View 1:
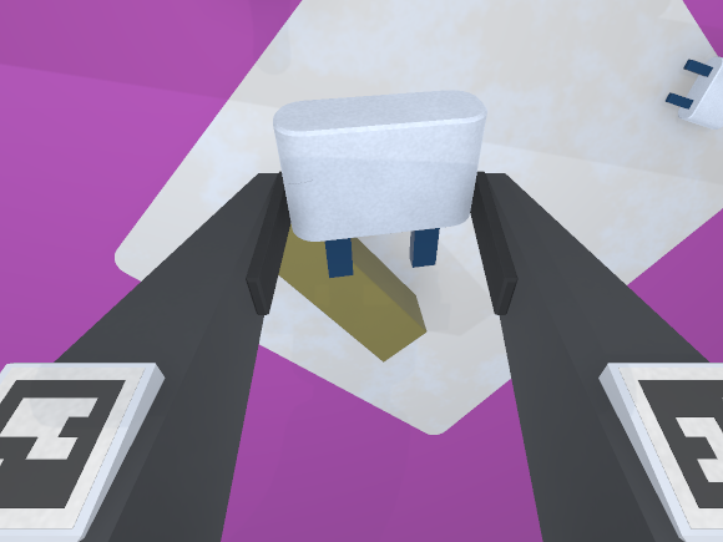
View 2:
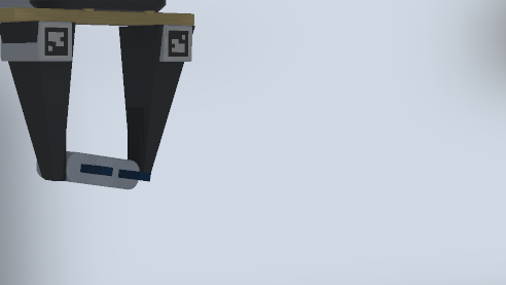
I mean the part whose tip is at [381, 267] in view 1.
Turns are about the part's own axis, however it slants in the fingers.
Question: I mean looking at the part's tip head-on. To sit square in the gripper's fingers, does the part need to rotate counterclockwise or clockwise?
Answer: counterclockwise
